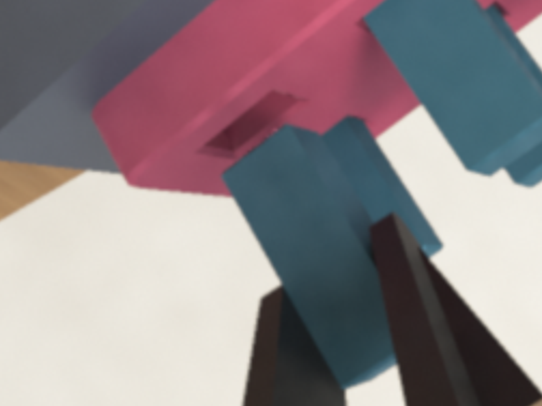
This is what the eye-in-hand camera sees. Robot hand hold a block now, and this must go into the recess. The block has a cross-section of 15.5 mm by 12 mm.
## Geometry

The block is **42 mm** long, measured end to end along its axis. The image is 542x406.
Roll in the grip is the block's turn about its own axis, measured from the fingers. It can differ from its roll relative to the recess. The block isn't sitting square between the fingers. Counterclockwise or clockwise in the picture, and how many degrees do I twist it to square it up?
Clockwise, 11°
